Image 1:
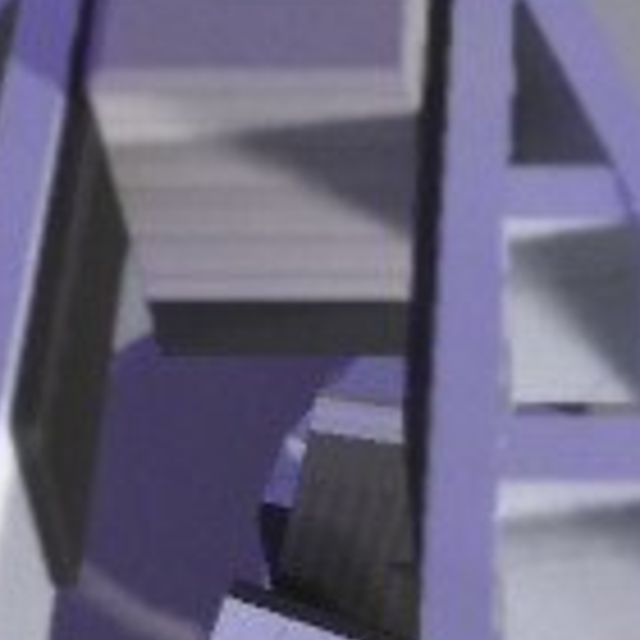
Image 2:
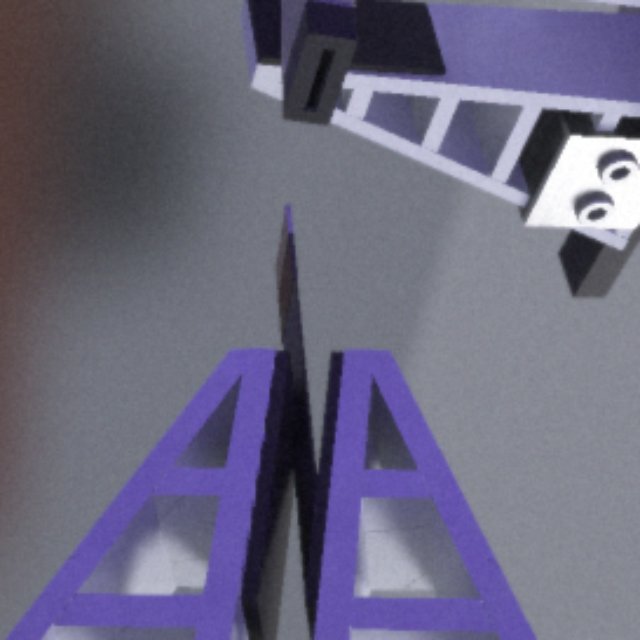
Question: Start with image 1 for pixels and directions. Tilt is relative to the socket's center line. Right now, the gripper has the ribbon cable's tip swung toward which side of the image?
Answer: Right
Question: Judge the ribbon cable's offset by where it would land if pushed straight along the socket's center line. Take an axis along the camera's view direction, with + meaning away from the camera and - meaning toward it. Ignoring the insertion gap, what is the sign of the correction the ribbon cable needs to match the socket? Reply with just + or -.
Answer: -
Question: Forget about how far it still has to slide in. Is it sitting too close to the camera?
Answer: No
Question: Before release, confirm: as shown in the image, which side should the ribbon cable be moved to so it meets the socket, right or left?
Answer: Left
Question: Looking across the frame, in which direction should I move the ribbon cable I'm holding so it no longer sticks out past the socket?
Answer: To the left.
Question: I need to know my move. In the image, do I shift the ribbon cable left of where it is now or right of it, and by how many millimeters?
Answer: Left of it, 3.5 mm
